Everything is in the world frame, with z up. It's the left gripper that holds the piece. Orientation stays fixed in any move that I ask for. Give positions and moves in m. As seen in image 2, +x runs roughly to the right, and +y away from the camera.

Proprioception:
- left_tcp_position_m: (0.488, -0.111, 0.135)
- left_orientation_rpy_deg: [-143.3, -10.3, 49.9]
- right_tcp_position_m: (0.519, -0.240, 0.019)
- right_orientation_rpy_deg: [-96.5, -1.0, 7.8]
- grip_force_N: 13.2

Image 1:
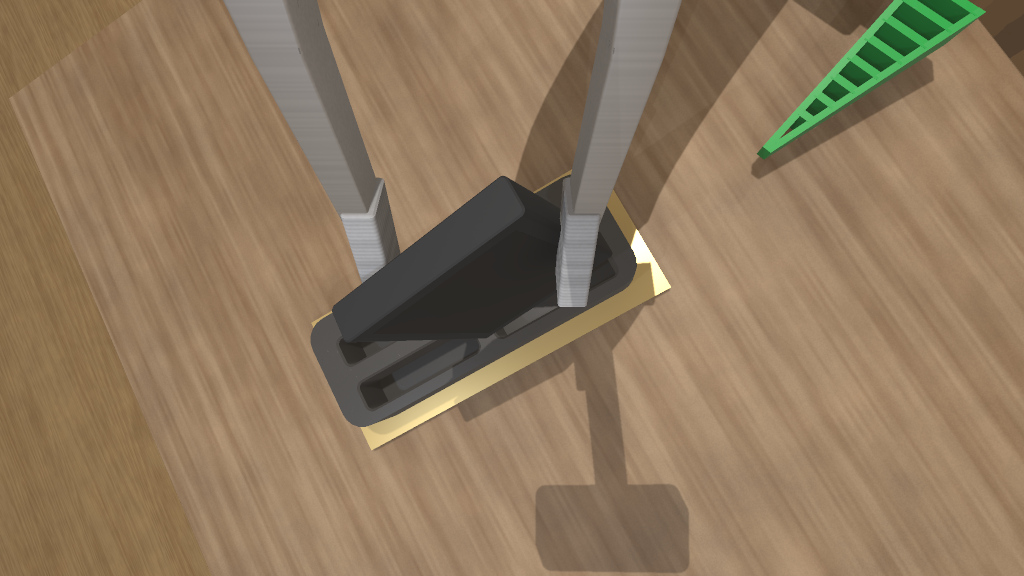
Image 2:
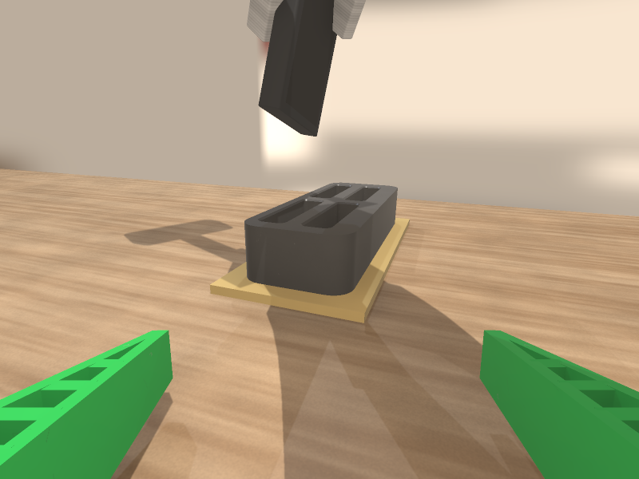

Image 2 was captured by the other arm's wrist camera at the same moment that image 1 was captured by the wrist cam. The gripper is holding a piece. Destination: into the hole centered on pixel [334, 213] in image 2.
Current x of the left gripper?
0.488 m
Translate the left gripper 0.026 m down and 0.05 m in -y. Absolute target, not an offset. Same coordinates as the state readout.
(0.488, -0.161, 0.109)
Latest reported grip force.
13.2 N
